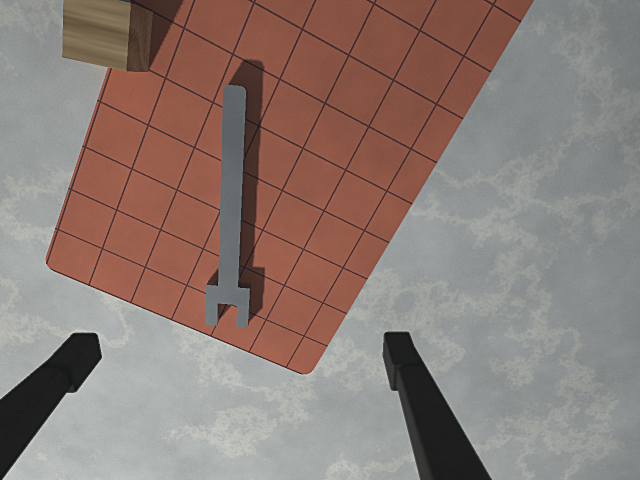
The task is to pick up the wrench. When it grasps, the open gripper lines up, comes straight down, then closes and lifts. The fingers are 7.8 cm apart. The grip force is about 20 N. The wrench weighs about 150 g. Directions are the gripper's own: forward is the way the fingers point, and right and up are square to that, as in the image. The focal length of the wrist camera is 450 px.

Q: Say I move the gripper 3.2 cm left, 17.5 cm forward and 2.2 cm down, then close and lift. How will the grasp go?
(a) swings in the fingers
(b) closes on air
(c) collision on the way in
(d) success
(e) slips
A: d

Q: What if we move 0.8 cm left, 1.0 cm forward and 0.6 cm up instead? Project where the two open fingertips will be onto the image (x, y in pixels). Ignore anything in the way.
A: (84, 310) and (351, 309)

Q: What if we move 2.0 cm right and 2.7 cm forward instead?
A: (197, 300) and (431, 299)

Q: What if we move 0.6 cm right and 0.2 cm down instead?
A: (125, 352) and (405, 351)

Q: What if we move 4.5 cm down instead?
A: (124, 471) and (375, 469)

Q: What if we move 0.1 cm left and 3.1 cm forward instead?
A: (140, 294) and (368, 293)

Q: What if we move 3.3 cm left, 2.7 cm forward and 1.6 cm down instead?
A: (47, 342) and (274, 341)
